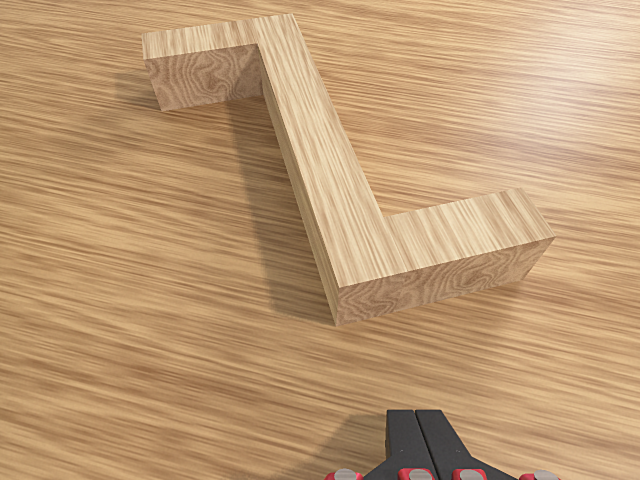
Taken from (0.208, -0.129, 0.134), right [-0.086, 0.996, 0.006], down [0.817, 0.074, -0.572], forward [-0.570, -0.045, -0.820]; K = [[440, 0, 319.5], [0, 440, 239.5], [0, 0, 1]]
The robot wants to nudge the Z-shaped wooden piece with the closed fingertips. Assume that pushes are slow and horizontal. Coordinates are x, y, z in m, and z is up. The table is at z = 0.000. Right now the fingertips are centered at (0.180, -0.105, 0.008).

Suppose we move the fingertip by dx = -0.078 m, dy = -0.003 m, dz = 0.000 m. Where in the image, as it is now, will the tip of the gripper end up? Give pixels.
(398, 203)

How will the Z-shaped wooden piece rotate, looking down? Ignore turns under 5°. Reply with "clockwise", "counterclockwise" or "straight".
counterclockwise

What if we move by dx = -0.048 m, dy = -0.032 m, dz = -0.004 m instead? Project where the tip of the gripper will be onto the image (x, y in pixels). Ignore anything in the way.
(311, 273)

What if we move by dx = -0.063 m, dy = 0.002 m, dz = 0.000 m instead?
(413, 238)

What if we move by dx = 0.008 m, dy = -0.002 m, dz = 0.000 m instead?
(406, 461)
